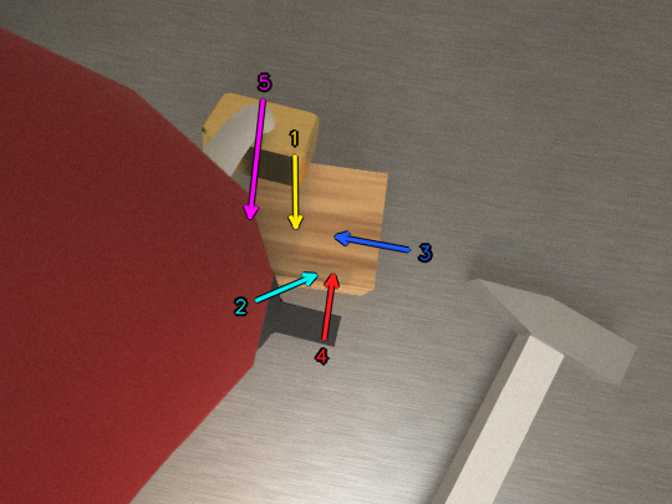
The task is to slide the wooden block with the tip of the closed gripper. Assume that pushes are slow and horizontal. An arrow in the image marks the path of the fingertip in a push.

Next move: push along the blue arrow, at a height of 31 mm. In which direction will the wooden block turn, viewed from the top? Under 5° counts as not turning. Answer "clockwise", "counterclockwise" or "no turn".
no turn
